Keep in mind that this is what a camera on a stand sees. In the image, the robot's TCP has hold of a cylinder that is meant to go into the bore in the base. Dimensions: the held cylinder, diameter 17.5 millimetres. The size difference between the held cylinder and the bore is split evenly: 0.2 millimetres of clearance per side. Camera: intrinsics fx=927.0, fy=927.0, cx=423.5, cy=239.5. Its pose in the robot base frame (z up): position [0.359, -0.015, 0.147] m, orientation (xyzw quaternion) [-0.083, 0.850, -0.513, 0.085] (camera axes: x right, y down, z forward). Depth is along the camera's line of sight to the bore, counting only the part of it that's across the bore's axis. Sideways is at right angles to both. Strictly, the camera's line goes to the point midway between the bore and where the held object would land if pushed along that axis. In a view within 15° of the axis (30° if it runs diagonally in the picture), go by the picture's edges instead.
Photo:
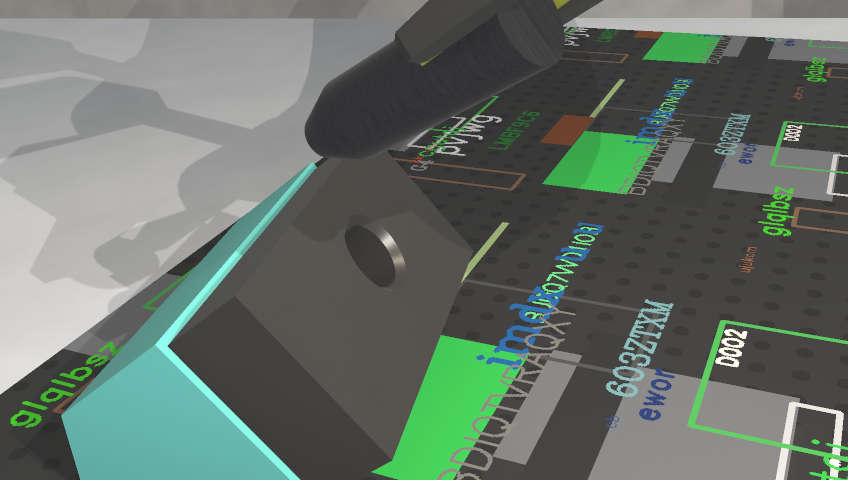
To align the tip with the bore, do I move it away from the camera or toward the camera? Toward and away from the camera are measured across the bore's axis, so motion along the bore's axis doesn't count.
Away
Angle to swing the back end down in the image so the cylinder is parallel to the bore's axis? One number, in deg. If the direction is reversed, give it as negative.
-8
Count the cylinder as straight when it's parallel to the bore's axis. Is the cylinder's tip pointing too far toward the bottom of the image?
No
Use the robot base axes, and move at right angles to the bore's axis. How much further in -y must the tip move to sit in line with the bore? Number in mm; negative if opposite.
+22.3
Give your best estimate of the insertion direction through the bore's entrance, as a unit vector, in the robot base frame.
[0.79, 0.00, -0.61]
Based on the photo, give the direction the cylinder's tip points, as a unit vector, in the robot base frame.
[0.80, -0.32, -0.51]
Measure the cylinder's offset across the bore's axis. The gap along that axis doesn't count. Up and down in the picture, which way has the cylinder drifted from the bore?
Up
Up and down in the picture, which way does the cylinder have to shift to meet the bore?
Down
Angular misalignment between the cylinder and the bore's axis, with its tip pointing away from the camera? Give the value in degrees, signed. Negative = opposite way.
+18
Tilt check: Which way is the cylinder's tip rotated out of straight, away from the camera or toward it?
The tip is rotated 18° away from the camera.
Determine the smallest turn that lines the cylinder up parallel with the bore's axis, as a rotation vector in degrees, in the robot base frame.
[12, 5, 15]
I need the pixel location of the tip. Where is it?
[323, 135]
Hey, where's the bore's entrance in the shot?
[376, 252]
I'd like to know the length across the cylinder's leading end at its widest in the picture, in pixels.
47 px
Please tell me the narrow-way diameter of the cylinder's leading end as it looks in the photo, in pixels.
34 px
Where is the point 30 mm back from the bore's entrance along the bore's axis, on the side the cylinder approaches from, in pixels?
[466, 188]
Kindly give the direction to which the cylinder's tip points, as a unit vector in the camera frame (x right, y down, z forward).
[-0.67, 0.26, 0.70]
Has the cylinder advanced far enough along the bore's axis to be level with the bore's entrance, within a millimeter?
No
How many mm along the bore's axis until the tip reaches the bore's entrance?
22.8 mm
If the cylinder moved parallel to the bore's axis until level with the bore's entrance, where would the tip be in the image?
[252, 193]
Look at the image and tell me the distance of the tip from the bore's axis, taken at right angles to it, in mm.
39.1 mm
